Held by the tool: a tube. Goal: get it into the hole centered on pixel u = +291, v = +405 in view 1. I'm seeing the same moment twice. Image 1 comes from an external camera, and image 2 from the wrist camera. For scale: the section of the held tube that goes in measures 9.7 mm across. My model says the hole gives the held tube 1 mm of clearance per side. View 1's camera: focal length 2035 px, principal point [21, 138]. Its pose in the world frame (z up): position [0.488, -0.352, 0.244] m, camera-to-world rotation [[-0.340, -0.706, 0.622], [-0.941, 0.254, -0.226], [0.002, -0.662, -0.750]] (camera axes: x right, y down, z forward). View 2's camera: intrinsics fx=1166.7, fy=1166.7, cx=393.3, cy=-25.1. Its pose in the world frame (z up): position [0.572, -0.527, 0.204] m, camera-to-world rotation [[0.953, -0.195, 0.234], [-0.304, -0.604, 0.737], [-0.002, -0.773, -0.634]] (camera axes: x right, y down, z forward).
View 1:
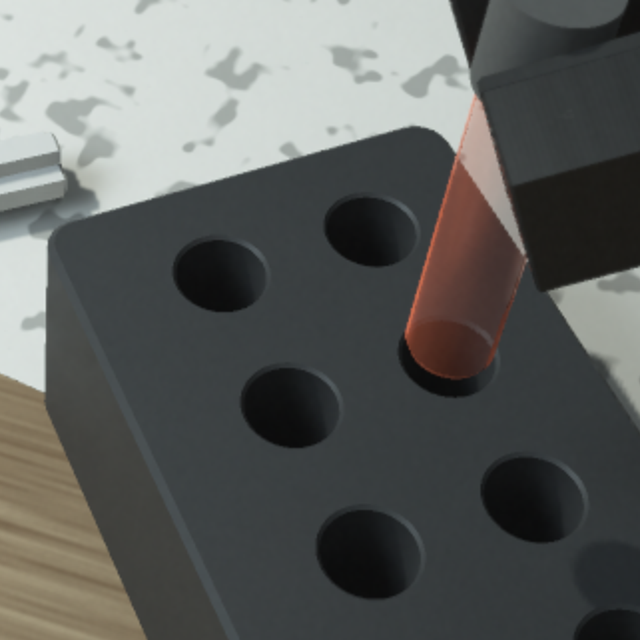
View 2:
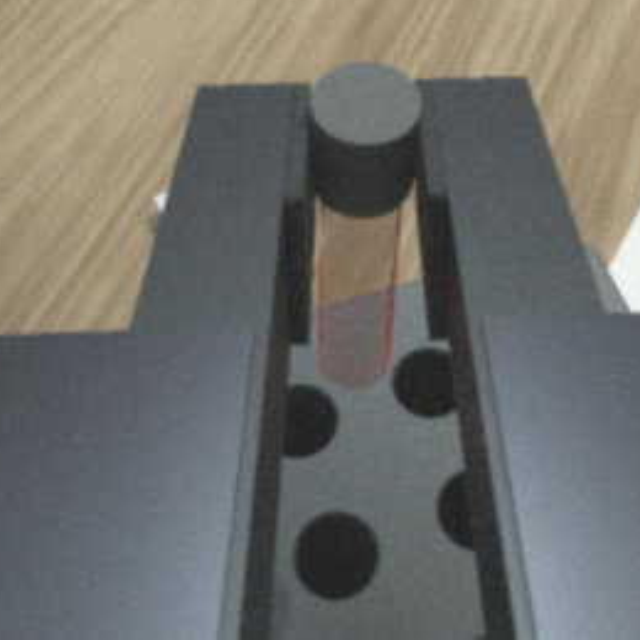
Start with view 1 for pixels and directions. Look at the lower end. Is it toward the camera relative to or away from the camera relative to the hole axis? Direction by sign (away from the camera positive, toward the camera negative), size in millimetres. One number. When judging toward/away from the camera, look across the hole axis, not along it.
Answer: -6.4
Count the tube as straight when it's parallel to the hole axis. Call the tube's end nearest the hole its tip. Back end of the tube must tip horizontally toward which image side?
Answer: Left
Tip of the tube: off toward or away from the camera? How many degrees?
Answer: Toward, 4°
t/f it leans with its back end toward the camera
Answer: false
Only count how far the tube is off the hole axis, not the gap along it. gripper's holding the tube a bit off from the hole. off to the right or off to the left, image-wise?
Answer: to the right
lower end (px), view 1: [448, 346]
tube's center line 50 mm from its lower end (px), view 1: [557, 2]
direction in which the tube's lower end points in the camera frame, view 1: [-0.05, 0.70, 0.71]
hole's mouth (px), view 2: [430, 382]
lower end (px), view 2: [354, 358]
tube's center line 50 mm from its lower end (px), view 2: [365, 115]
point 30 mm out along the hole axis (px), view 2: [433, 266]
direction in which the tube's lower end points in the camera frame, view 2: [-0.05, 0.74, 0.67]
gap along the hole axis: 27.0 mm
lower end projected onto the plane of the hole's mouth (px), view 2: [358, 460]
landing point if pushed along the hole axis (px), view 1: [412, 480]
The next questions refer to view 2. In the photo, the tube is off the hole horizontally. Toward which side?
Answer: The left side
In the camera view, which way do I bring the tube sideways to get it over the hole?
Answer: To the right
